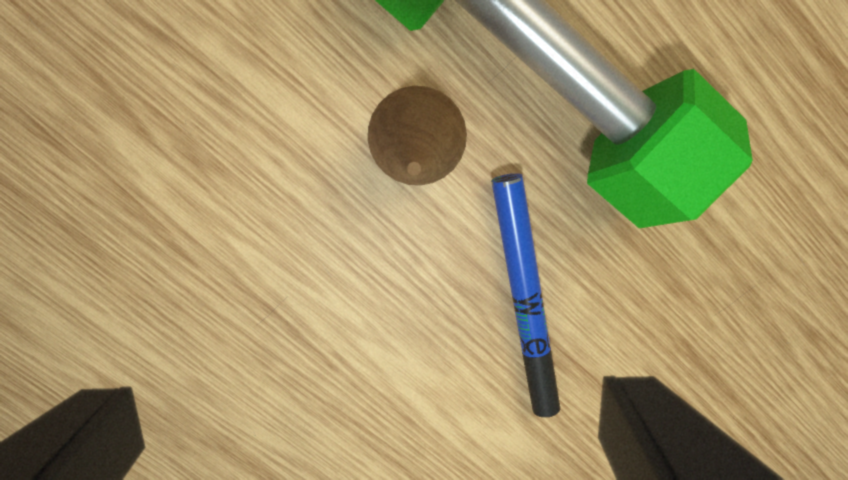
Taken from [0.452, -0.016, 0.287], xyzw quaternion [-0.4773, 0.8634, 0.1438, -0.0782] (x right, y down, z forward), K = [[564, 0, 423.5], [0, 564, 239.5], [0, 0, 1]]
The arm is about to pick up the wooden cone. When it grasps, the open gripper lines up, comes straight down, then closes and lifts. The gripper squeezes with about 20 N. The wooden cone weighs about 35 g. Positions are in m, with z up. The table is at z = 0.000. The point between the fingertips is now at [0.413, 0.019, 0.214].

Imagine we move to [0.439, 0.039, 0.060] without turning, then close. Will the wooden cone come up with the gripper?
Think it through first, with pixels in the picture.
Open fingertips: [240, 156] and [413, 151]
Their height above the table: 0.060 m
Way in: a finger hits the wooden cone at [416, 162].
Answer: No.

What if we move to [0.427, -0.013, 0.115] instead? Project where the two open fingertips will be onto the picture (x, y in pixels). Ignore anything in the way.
[347, 132] and [579, 125]
